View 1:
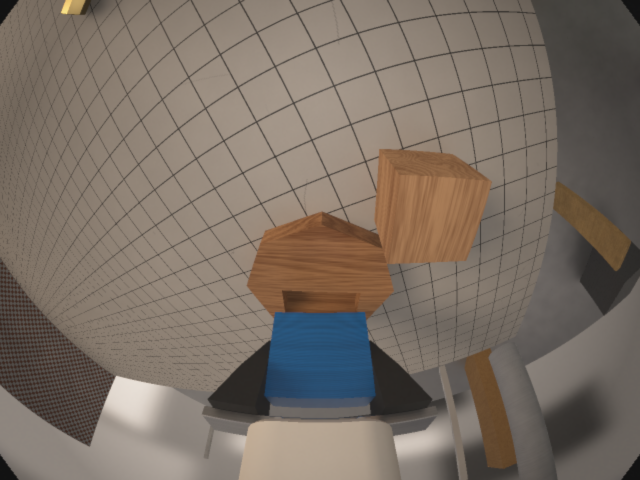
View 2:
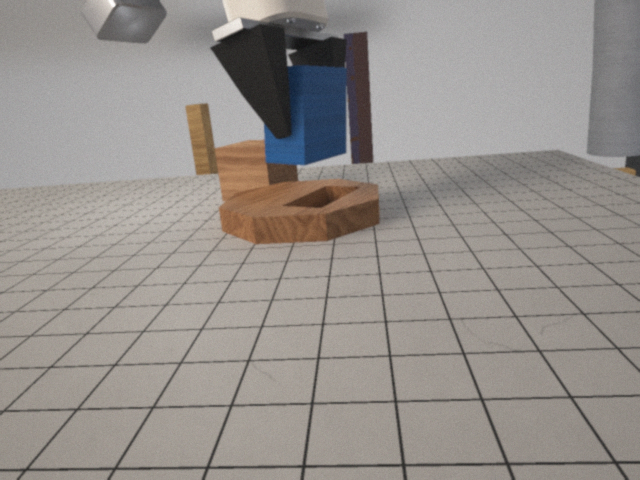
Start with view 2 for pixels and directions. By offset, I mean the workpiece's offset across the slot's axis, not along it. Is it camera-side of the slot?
No.
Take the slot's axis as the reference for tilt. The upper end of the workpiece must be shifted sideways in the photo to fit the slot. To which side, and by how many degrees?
Left, 4°
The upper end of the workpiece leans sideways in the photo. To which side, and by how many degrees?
Right, 4°
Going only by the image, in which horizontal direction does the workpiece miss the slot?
Leftward
